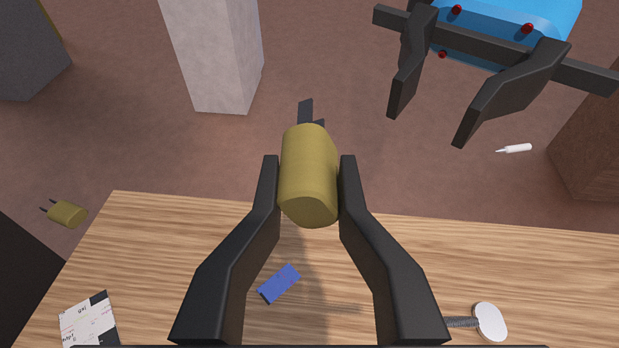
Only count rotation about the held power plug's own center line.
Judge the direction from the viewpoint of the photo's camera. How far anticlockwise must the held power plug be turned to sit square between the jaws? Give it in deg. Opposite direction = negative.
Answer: -25
